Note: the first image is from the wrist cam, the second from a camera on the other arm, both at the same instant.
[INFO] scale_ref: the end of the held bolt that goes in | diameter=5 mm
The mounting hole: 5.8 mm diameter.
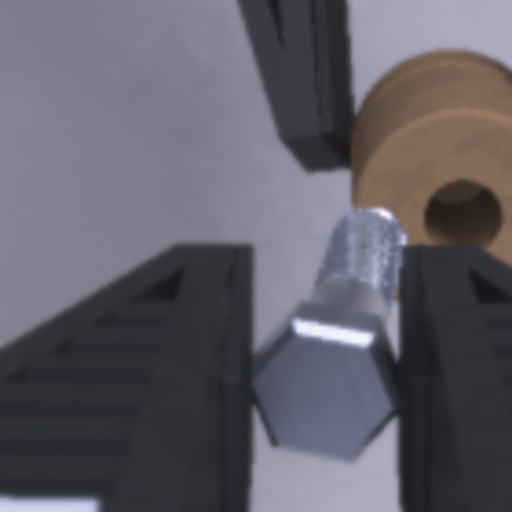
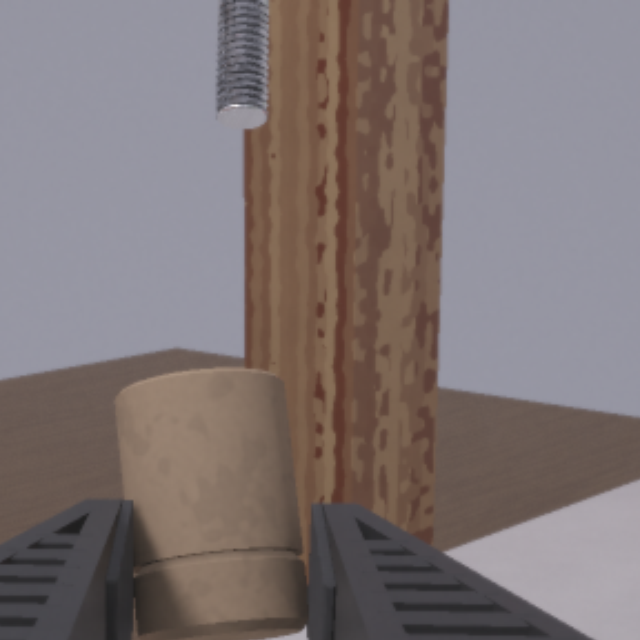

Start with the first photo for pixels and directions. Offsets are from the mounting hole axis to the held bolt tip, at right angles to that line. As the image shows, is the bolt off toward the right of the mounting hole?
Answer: No
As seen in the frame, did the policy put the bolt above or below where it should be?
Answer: Above
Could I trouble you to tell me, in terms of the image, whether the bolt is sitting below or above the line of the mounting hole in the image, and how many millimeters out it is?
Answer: Above, 5 mm
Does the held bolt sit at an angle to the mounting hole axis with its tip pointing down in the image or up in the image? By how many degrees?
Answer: up, 4°
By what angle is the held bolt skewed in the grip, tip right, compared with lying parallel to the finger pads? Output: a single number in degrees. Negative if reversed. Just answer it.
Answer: 6
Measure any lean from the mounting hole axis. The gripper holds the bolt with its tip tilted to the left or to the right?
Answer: The tip is tilted to the right.
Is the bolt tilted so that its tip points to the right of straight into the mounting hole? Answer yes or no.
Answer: yes
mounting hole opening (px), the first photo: (463, 217)
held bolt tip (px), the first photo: (369, 242)
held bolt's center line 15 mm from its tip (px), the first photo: (344, 325)
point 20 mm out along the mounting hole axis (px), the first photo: (477, 294)
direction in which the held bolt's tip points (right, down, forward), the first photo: [0.14, -0.33, 0.93]
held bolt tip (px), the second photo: (241, 118)
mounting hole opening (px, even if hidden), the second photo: (199, 389)
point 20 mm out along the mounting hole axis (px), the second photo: (178, 189)
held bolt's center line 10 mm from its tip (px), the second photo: (243, 20)
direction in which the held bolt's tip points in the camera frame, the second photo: [-0.02, 0.98, -0.19]
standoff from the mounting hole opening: 24 mm
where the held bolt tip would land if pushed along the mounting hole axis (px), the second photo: (269, 367)
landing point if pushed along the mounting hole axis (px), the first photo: (364, 155)
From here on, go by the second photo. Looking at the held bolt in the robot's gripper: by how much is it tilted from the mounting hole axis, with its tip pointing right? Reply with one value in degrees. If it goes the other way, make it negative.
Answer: -7
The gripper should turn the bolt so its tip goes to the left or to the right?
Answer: So the tip goes to the right.
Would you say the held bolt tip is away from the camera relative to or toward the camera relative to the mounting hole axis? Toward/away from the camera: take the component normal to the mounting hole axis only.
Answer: toward
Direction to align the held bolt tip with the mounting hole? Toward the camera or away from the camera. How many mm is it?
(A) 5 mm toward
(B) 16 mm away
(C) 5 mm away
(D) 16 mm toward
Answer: C
